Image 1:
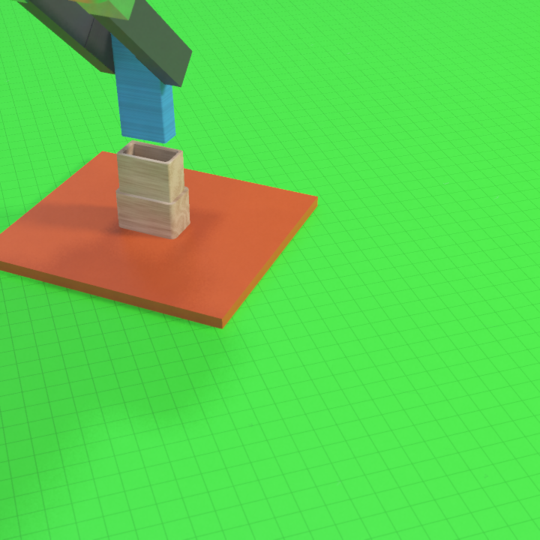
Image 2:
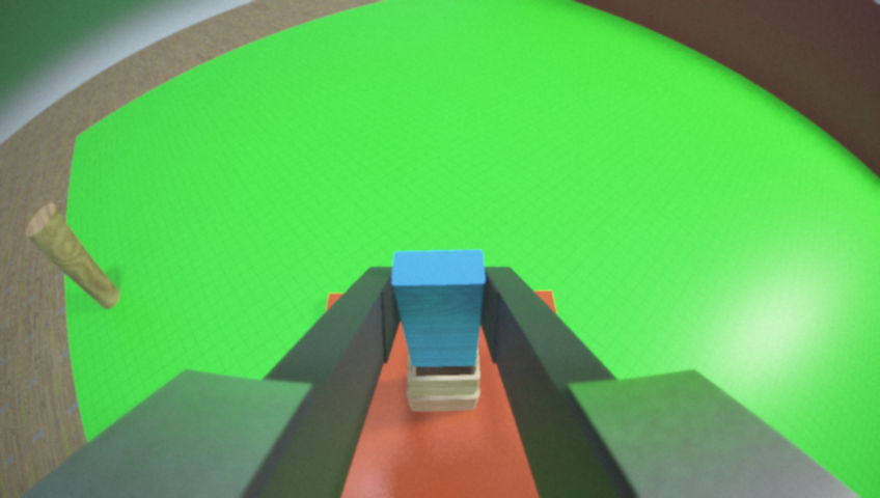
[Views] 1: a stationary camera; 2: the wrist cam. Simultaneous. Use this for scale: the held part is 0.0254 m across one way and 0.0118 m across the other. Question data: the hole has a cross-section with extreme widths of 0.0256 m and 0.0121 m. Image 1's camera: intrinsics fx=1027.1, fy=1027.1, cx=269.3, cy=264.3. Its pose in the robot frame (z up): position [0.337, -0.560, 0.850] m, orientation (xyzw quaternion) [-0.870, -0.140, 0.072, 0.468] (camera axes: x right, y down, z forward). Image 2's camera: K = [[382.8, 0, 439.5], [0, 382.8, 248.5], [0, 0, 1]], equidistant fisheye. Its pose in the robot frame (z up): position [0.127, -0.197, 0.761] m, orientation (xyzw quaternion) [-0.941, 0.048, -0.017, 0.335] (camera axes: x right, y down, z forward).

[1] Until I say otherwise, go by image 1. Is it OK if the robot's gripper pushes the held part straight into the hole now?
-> Yes. It's lined up and straight, so guide it straight in.
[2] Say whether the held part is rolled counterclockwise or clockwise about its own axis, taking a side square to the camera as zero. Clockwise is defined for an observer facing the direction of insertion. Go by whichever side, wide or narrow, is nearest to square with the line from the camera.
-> Clockwise
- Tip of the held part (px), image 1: [148, 135]
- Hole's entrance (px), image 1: [149, 151]
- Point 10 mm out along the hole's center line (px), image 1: [148, 133]
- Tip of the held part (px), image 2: [443, 352]
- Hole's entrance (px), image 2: [443, 361]
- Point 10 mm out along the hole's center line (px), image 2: [443, 352]
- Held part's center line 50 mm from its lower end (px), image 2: [439, 281]
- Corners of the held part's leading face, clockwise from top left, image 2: [412, 340], [474, 339], [476, 365], [411, 366]
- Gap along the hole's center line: 9.3 mm
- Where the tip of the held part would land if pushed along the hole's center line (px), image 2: [443, 361]
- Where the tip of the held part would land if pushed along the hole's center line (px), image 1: [149, 151]
